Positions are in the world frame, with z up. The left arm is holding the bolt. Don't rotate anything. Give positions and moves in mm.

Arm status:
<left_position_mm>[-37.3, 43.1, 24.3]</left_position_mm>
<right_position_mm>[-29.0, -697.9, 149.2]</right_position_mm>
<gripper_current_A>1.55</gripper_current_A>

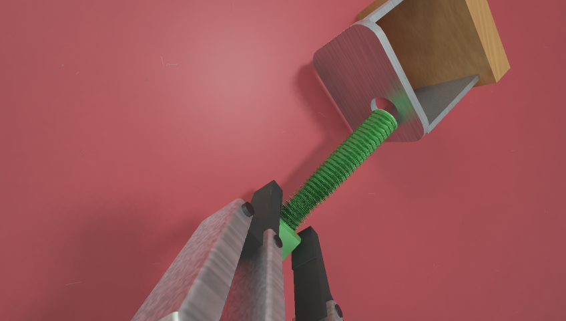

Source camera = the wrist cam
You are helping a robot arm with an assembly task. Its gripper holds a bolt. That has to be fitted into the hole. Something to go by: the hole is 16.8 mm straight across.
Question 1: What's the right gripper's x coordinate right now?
-29.0 mm
